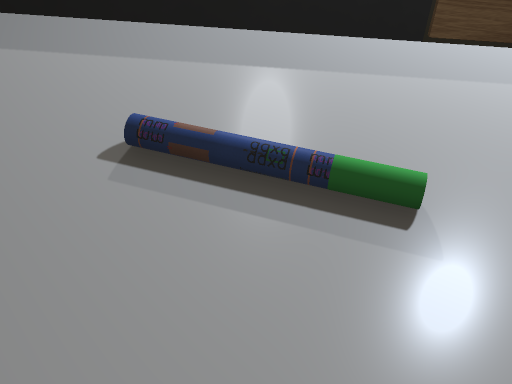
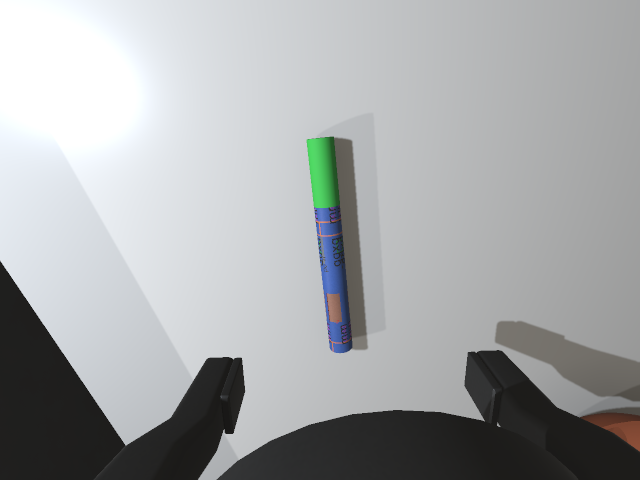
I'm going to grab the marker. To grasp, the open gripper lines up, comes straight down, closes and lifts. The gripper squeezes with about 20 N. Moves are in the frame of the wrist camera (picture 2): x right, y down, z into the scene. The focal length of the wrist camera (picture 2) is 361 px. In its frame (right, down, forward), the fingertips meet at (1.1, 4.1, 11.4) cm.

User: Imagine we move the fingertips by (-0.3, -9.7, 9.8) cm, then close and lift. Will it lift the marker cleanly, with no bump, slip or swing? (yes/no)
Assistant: yes
